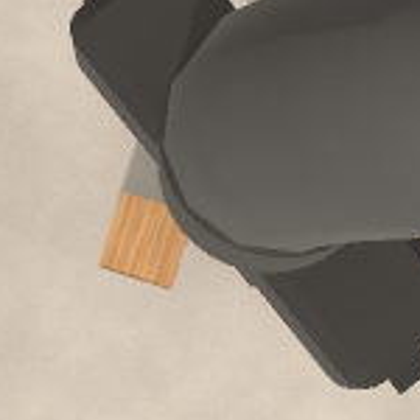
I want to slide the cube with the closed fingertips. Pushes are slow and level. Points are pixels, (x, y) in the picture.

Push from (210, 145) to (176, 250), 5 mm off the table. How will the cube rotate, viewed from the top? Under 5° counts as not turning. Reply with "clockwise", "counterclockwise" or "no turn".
clockwise
